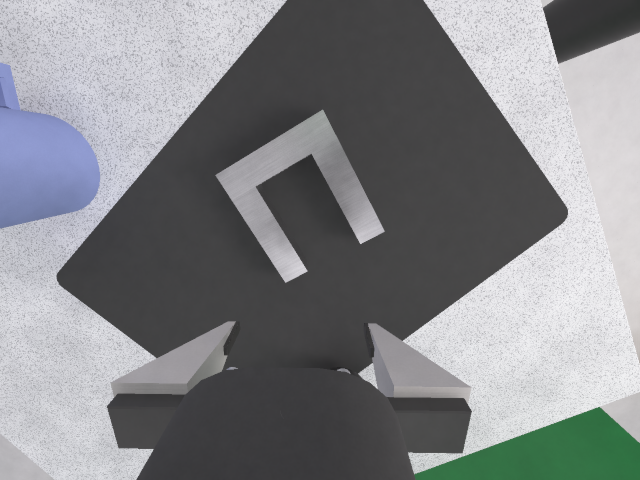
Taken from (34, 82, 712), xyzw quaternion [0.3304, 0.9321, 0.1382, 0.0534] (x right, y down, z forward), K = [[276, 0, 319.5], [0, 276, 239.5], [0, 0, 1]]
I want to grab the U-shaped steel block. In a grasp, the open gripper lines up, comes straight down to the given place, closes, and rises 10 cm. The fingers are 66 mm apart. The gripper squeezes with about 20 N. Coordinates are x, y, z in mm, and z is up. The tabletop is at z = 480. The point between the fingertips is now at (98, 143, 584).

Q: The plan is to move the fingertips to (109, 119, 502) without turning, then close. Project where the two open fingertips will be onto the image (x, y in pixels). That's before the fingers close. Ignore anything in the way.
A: (238, 252) and (320, 253)

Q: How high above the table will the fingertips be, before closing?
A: 22 mm

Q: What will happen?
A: The fingers miss it, and close on air.
